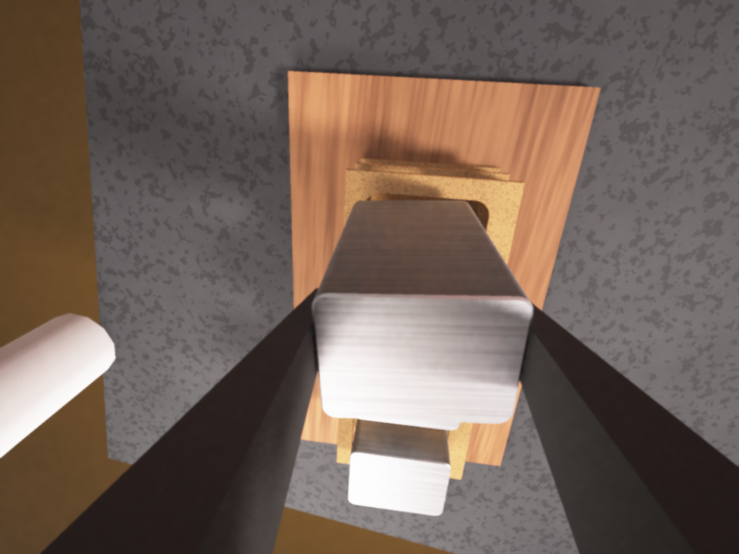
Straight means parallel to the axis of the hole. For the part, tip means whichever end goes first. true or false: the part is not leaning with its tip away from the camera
true
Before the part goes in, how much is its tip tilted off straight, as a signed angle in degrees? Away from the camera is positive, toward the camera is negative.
-3°
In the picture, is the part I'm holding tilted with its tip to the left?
Yes
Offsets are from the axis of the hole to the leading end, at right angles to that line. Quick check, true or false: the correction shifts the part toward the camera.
False
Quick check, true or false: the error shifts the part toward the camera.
True
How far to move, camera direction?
4.2 mm away from the camera.
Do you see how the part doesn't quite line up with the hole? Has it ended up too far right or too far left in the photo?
It's ended up too far left.
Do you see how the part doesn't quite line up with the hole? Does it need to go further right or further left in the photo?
It needs to go further right.
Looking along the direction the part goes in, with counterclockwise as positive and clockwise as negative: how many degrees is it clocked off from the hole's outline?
4°
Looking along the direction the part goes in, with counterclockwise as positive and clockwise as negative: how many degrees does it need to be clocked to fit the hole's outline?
-4°
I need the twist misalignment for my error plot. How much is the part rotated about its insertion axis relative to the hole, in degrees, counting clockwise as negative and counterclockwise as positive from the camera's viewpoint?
4°
